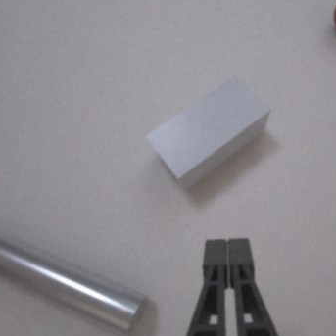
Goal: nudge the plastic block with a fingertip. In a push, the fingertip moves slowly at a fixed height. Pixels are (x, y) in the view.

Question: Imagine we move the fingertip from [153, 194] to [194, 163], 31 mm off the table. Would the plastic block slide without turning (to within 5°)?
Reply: No.
